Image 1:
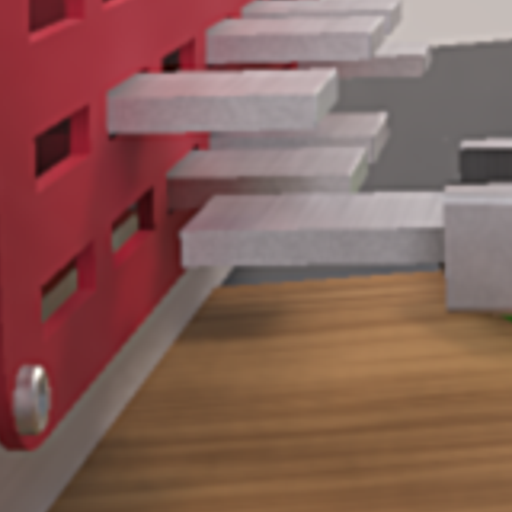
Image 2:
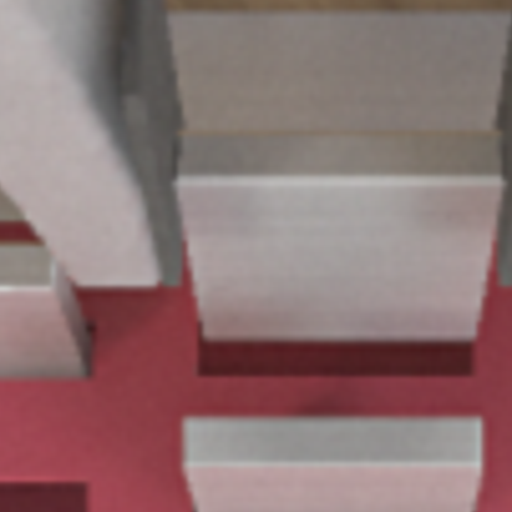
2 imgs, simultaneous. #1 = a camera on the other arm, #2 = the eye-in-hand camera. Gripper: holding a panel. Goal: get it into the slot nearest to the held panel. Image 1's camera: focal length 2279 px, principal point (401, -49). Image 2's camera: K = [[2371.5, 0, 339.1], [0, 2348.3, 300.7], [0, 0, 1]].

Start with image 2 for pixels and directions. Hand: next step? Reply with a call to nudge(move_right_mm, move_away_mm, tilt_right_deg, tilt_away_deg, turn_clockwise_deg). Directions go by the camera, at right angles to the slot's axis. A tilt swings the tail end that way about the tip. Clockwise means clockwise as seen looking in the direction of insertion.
nudge(-0.4, -0.4, 0, 0, 0)

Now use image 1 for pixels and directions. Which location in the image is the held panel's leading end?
(197, 229)

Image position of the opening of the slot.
(134, 226)

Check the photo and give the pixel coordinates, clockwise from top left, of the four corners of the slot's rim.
(111, 222), (152, 185), (154, 229), (113, 271)

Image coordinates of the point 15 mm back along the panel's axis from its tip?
(337, 227)

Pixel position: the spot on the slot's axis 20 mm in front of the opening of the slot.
(319, 223)

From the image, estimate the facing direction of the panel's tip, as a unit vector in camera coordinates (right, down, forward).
[-1.00, 0.03, 0.08]

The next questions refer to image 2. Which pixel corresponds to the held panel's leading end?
(339, 318)

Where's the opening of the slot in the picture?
(335, 347)

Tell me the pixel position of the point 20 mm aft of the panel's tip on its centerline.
(339, 233)

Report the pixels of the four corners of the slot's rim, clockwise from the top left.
(197, 318), (473, 318), (474, 377), (196, 377)

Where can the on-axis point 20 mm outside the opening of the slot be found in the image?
(333, 270)

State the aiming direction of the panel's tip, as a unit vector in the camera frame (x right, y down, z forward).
[0.00, 0.31, 0.95]

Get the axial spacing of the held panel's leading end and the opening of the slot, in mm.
6.9

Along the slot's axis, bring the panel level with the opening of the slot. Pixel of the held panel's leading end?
(340, 343)

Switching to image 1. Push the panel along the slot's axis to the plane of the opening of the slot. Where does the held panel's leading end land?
(133, 230)

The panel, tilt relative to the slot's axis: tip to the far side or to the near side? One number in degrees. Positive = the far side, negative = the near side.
0

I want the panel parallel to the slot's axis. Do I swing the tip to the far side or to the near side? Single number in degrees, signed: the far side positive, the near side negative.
0
